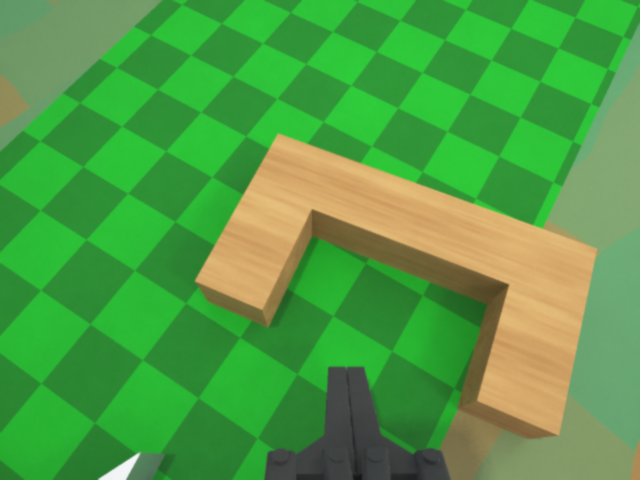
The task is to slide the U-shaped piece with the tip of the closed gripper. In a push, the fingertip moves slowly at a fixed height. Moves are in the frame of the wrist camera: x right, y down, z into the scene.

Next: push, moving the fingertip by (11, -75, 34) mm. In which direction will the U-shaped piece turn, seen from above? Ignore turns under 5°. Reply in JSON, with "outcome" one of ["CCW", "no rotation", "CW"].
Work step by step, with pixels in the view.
The push goes from (345, 389) to (366, 189).
In the view, it goes mostly up.
The center of mass is at (401, 259). Projected to the push's height, it's at (404, 252).
The push's line passes left of the center of mass.
Pushing up, left of the center of mass, turns it clockwise.
Answer: {"outcome": "CW"}

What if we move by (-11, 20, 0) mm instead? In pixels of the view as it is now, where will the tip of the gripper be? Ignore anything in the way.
(315, 445)

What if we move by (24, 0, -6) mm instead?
(415, 394)
